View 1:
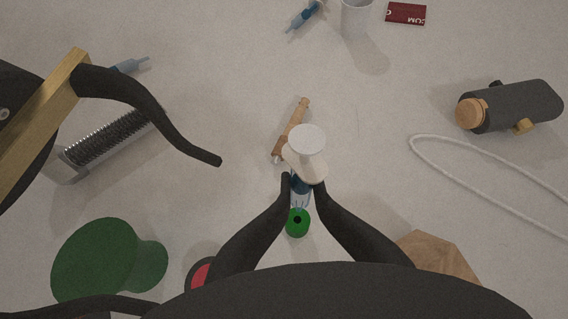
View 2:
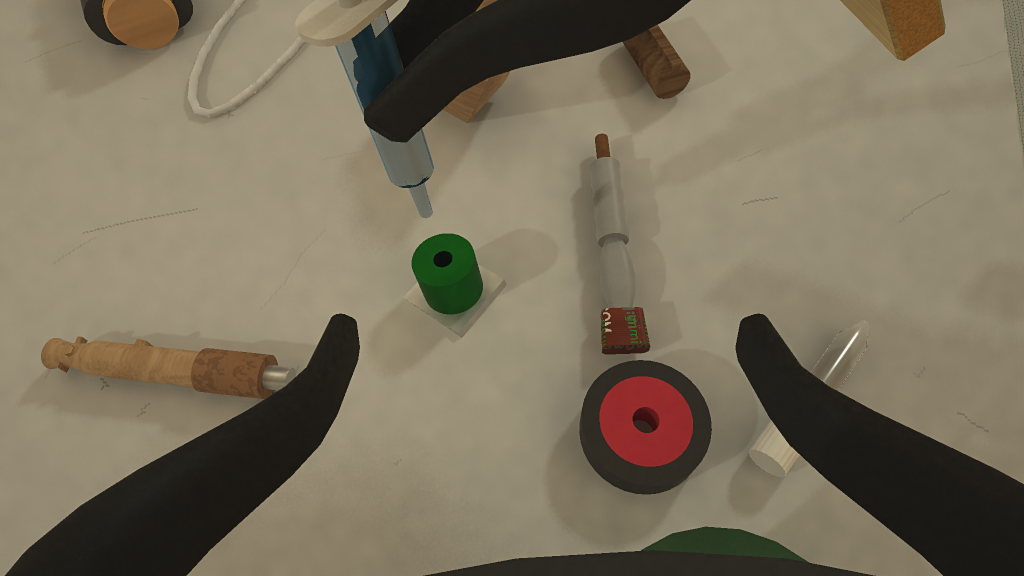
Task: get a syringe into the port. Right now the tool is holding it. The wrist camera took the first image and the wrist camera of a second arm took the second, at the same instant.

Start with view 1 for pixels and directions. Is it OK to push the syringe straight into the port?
Yes. It's lined up and straight, so push it straight in.
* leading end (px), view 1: (298, 209)
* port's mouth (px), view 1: (297, 219)
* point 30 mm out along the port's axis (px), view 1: (299, 204)
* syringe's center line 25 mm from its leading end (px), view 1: (300, 194)
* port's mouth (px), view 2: (442, 259)
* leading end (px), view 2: (426, 213)
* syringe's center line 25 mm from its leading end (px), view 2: (401, 144)
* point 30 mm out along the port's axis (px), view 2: (418, 191)
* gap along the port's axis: 21.3 mm
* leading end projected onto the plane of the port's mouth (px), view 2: (442, 259)
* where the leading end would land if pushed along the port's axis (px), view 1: (297, 219)

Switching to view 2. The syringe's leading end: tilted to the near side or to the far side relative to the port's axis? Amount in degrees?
0.0 degrees
